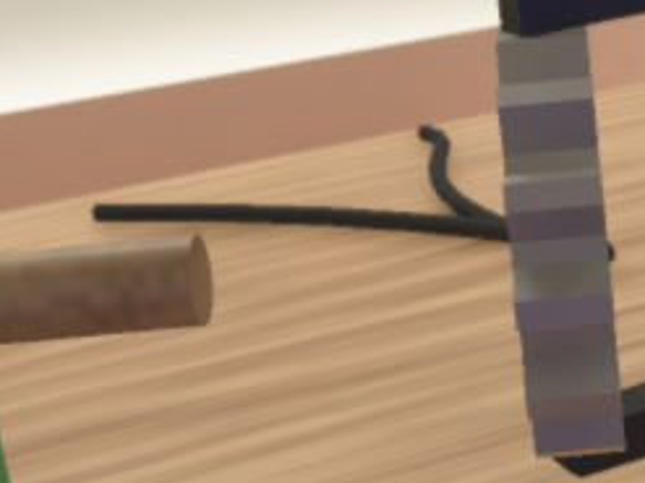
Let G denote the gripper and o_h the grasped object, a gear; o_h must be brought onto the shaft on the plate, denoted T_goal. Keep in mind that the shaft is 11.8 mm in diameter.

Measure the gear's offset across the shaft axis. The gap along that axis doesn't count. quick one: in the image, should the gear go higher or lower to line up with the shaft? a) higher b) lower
b
